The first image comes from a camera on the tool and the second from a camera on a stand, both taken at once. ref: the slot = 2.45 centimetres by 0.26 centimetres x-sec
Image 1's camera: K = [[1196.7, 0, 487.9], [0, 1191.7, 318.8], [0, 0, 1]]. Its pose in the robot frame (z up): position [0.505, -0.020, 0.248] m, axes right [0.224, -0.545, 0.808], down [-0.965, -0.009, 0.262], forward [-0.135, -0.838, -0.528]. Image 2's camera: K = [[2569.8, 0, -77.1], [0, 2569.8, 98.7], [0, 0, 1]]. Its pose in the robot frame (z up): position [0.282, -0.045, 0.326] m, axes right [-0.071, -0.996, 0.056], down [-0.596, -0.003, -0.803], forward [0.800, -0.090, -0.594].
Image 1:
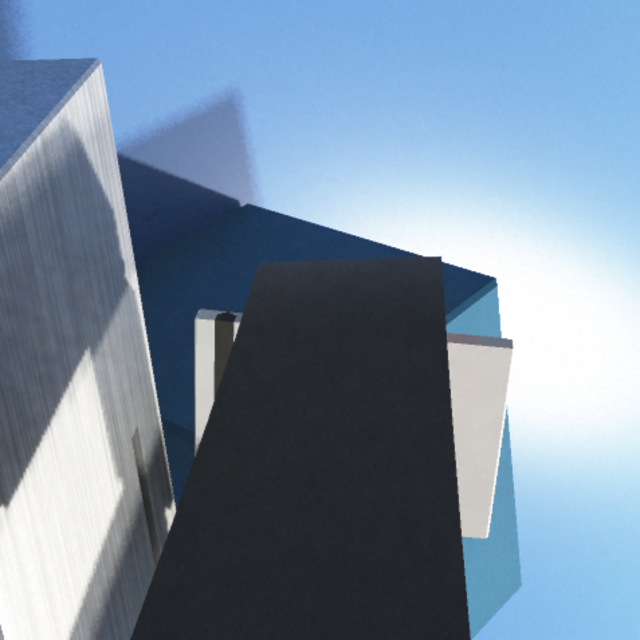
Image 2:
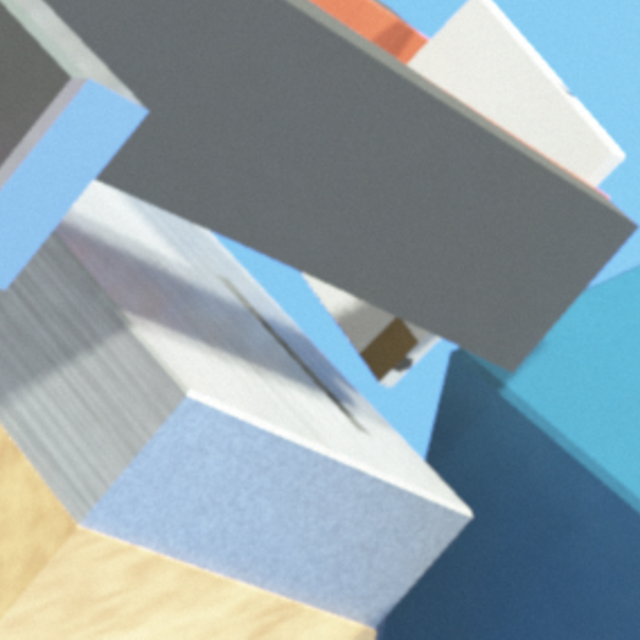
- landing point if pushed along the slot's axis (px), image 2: (299, 328)
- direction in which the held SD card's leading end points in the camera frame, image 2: [-0.63, 0.71, 0.32]

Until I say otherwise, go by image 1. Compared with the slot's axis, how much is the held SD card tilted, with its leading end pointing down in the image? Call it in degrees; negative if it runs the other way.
-8

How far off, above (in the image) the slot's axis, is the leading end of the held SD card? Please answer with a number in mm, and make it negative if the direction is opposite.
+12.0

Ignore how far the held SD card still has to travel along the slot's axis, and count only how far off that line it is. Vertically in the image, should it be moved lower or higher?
Lower

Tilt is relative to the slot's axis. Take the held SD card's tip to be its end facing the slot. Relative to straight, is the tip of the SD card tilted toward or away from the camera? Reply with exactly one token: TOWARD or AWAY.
TOWARD

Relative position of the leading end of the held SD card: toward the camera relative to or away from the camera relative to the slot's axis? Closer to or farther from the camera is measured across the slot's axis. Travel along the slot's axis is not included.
away

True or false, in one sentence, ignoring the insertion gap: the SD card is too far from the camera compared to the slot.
True, it is too far from the camera.
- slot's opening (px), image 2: (290, 352)
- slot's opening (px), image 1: (152, 534)
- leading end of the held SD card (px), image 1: (196, 415)
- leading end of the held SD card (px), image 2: (323, 300)
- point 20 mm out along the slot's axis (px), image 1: (353, 525)
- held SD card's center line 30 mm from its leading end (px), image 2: (535, 86)
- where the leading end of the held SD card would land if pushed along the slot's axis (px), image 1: (159, 416)
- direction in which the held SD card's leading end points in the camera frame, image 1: [-0.99, -0.10, -0.06]
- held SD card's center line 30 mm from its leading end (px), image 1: (481, 440)
